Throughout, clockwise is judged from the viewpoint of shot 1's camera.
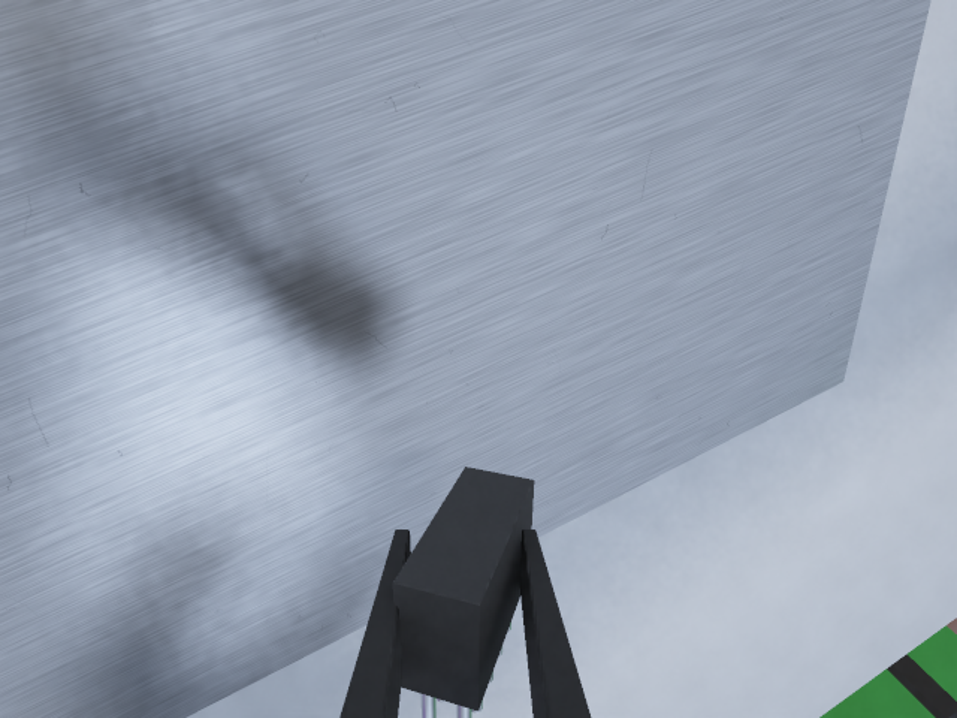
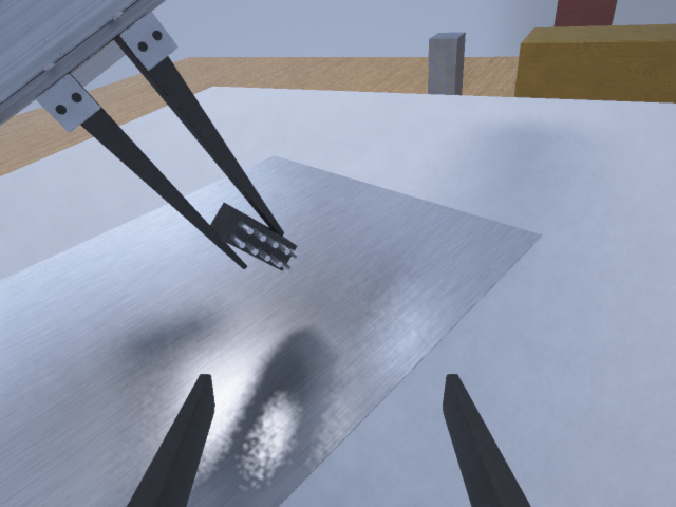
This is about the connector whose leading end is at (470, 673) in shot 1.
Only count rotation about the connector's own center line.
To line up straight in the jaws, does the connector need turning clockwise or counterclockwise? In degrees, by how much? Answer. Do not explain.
Counterclockwise, 19°
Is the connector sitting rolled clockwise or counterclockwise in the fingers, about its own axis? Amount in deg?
Clockwise, 19°
